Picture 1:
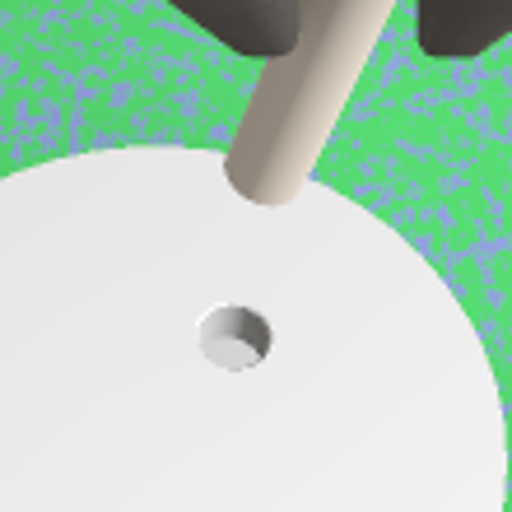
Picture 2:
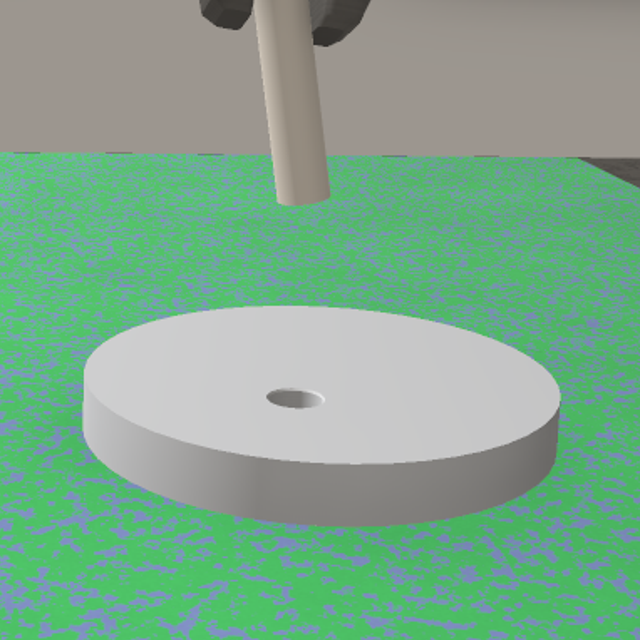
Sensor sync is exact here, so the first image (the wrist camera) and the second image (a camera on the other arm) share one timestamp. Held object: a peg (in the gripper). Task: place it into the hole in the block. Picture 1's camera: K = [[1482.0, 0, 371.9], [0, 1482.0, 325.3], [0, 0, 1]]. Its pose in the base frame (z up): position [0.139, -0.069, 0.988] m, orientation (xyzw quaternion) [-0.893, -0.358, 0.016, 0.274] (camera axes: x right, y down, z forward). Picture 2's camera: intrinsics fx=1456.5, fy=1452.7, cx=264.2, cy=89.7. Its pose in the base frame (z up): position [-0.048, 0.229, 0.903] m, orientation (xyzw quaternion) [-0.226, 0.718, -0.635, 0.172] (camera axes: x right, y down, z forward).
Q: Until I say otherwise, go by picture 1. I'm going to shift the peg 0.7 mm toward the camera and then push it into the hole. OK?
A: No. Tilt the peg's rear end 9 degrees left, pivoting on its bottom. Then make that move, and push it straight in.
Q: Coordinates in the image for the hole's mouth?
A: [233, 335]
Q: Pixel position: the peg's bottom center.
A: [264, 171]
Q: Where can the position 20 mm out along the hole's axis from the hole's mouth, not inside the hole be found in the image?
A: [247, 255]
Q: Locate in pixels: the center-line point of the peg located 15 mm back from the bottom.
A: [301, 91]
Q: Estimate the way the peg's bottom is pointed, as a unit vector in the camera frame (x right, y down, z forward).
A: [-0.32, 0.49, 0.81]
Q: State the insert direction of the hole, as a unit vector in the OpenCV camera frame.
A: [-0.17, 0.50, 0.85]
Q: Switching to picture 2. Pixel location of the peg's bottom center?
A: [304, 198]
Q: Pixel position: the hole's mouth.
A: [295, 397]
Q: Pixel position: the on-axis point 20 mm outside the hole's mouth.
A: [300, 289]
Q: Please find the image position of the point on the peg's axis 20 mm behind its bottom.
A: [290, 86]
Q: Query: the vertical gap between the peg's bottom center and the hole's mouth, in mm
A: 36.7
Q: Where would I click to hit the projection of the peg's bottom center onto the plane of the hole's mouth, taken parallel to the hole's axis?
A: [295, 399]
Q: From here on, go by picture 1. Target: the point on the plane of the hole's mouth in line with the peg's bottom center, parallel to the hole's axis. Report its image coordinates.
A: [235, 330]
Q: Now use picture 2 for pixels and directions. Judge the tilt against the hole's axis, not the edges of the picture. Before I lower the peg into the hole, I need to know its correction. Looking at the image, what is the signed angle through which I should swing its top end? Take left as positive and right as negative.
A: -9°
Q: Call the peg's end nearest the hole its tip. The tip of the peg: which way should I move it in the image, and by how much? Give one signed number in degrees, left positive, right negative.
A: 9°
